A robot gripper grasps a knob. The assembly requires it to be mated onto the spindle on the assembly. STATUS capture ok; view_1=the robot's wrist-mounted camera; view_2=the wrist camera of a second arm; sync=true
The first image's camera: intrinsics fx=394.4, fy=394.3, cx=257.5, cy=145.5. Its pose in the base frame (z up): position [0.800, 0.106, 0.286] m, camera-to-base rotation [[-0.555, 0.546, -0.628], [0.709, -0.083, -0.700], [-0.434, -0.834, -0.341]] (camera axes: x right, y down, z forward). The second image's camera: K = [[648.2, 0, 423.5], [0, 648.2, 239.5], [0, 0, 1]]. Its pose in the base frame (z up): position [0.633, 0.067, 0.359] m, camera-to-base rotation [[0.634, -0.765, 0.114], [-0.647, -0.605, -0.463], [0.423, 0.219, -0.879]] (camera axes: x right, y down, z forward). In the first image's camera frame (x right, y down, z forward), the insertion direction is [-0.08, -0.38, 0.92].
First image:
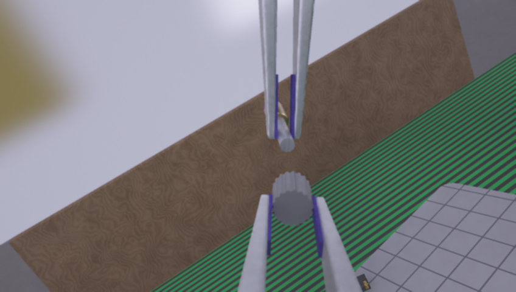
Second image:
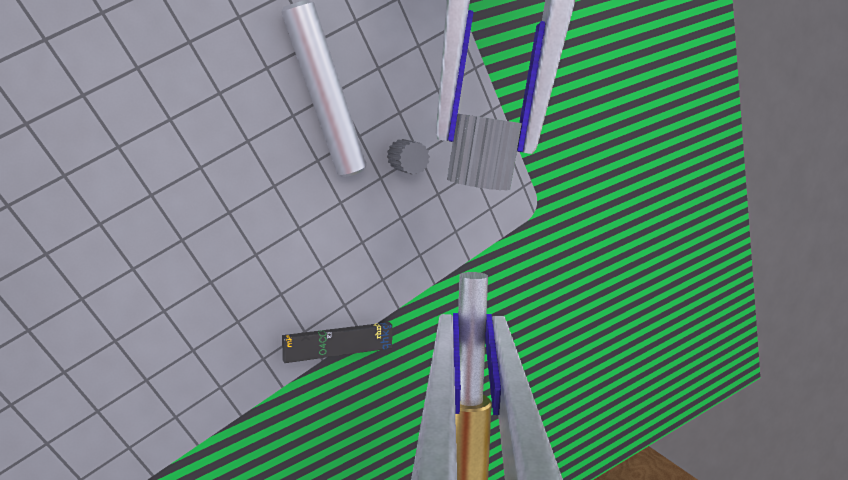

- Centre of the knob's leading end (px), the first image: (291, 188)
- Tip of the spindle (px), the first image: (287, 145)
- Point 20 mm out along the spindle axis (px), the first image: (293, 160)
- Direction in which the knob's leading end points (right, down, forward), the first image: [0.05, -0.37, 0.93]
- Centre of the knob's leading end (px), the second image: (478, 184)
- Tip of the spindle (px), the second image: (473, 275)
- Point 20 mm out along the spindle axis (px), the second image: (476, 205)
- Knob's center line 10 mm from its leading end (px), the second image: (483, 150)
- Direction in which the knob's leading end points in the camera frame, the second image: [-0.15, 0.97, 0.20]
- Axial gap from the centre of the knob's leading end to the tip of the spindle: 25 mm
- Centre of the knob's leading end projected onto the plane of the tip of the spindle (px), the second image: (475, 264)
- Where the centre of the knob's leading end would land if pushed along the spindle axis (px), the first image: (284, 167)
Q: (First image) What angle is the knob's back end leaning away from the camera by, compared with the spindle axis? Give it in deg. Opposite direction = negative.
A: -3
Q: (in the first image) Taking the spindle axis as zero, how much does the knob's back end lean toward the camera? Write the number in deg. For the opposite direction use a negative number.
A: 3
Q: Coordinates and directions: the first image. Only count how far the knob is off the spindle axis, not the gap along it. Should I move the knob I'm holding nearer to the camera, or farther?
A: I should move it nearer.
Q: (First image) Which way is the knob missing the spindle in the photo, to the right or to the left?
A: It's missing it to the left.
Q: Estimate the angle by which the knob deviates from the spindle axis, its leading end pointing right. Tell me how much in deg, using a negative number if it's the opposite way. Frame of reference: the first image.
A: 7
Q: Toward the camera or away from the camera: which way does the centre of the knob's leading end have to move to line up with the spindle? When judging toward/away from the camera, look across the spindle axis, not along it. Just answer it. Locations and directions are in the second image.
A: Toward
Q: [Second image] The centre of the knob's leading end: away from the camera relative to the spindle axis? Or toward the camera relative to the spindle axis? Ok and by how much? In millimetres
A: 13 mm away
